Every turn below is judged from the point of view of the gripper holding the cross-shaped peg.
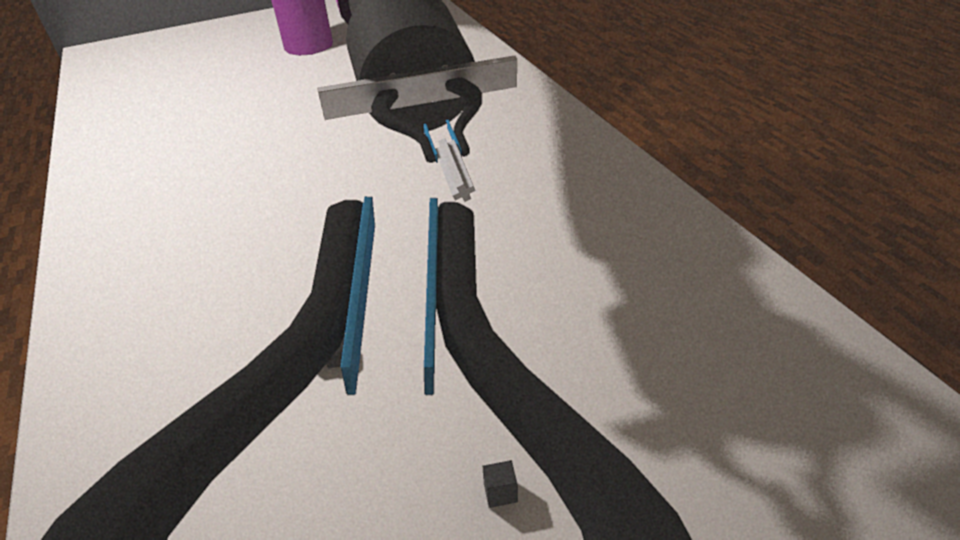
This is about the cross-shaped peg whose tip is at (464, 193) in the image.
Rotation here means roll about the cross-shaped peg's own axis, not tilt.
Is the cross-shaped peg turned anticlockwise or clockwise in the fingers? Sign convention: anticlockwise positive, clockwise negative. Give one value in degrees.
-20
